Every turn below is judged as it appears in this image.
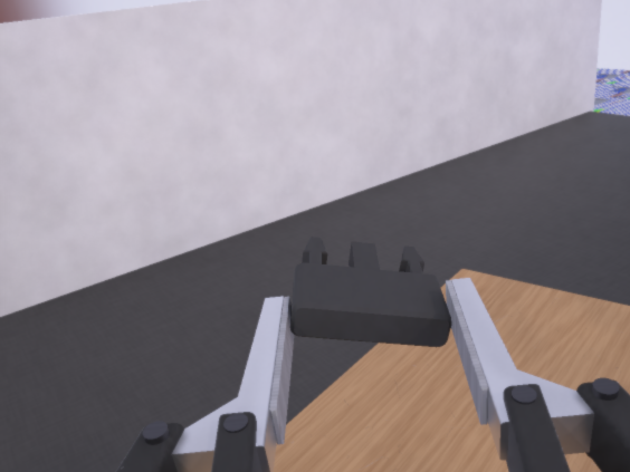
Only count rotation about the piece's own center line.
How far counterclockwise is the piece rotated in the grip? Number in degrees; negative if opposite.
-13
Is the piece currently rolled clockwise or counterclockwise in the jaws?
clockwise
